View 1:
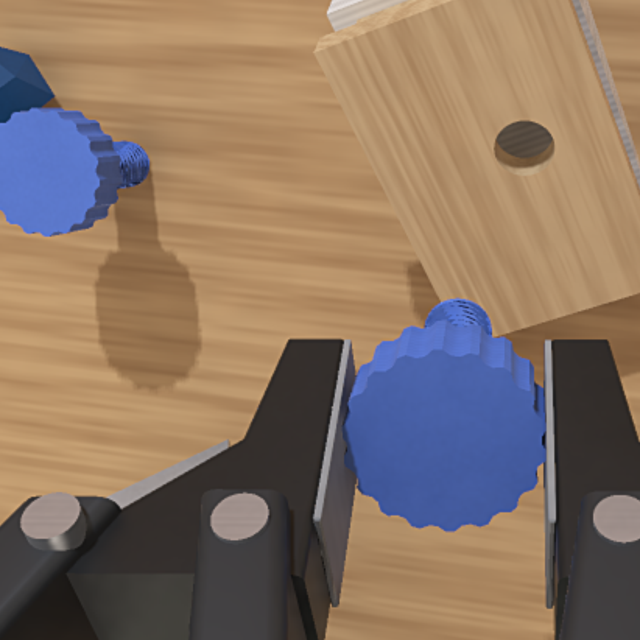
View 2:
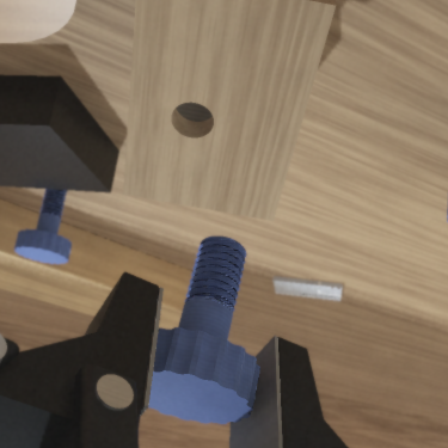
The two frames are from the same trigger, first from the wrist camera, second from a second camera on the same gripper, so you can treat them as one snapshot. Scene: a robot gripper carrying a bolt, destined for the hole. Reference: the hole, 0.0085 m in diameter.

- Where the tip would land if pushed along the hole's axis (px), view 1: [470, 182]
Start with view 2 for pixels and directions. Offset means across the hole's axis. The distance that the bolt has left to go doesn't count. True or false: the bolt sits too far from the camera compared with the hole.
False
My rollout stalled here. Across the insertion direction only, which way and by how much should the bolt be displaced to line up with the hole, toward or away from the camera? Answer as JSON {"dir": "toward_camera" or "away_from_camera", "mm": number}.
{"dir": "away_from_camera", "mm": 2}
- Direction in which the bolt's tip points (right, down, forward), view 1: [0.01, -0.37, 0.93]
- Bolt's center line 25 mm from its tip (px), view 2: [189, 390]
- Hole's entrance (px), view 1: [524, 148]
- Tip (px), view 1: [458, 328]
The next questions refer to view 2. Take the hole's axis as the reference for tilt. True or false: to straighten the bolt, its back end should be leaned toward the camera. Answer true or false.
true
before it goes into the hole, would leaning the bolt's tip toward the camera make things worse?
yes
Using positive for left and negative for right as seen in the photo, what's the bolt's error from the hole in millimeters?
-9 mm
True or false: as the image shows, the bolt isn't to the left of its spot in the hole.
True
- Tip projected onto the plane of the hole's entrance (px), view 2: [239, 119]
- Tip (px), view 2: [223, 248]
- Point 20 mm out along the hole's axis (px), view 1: [524, 222]
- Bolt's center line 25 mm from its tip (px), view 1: [445, 436]
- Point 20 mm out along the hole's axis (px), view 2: [178, 188]
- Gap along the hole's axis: 35 mm
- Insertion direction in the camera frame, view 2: [0.08, -0.75, 0.66]
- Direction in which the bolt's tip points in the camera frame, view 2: [0.19, -0.84, 0.50]
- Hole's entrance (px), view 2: [192, 120]
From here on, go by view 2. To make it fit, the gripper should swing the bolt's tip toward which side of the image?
Left
